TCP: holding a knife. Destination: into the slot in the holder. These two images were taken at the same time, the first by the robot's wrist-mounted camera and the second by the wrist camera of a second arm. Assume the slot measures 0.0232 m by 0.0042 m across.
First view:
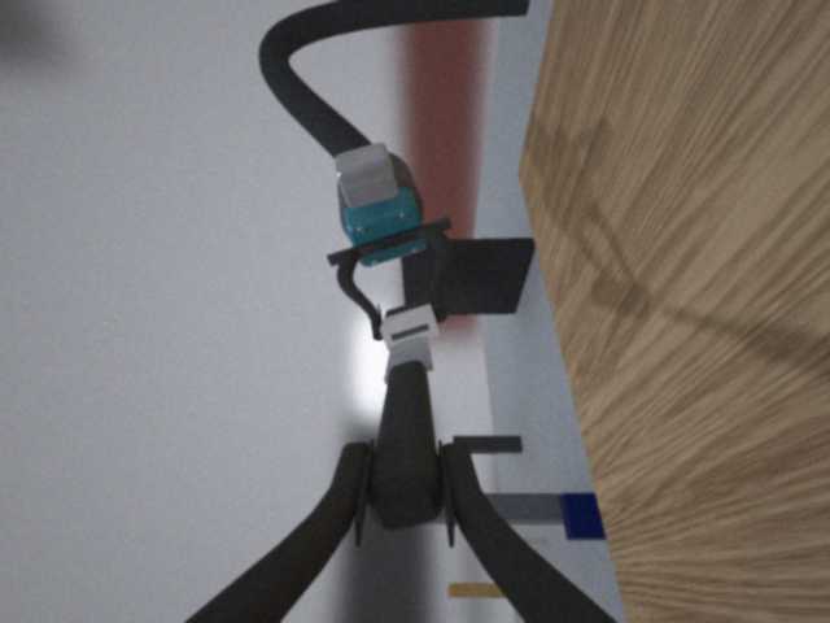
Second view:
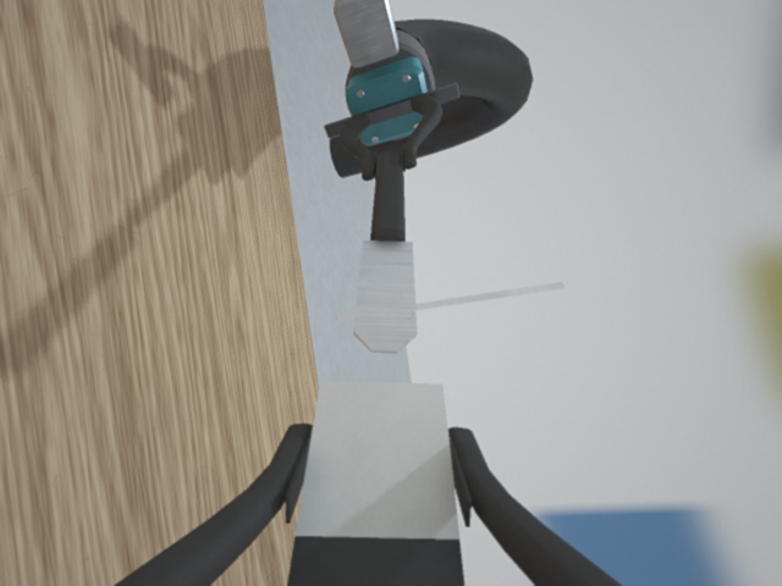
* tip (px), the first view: (409, 340)
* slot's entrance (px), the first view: (410, 332)
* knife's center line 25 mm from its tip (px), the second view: (386, 297)
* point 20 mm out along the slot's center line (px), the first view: (410, 340)
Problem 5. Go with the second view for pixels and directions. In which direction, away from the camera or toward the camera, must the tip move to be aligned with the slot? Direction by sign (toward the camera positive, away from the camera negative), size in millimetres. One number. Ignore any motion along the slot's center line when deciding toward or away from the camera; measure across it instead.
0.6
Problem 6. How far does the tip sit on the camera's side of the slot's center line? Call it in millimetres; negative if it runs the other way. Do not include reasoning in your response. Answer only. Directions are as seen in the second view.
-0.6
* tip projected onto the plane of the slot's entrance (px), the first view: (409, 333)
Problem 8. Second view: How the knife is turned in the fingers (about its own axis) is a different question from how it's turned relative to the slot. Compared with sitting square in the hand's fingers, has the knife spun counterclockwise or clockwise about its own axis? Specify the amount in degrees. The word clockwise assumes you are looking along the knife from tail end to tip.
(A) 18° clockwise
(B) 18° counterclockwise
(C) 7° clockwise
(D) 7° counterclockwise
B
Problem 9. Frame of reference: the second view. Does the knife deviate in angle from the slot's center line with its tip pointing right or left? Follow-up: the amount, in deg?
0°
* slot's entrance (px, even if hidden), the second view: (381, 396)
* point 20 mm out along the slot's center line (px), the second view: (382, 341)
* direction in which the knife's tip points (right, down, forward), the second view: [-0.02, 0.69, -0.73]
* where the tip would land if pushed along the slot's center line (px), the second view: (383, 397)
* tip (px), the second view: (384, 352)
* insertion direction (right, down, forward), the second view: [-0.01, 0.69, -0.73]
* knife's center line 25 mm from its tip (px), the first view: (409, 352)
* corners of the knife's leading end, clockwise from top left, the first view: (402, 341), (416, 337), (416, 338), (402, 343)
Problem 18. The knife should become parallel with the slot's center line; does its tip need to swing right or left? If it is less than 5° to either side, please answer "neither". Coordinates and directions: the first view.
neither
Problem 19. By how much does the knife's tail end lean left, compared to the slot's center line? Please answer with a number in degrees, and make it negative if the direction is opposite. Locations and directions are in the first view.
0
